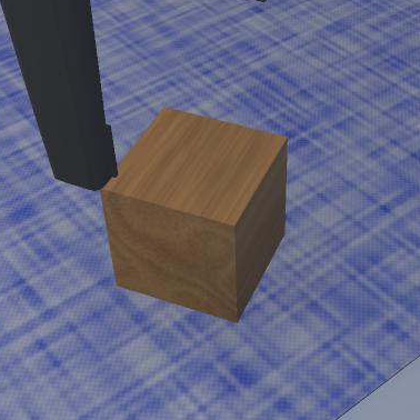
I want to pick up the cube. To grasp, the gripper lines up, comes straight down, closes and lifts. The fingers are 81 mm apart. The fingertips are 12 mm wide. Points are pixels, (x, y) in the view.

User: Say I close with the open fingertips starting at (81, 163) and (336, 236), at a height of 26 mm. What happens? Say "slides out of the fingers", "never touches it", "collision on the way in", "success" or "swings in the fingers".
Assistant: success
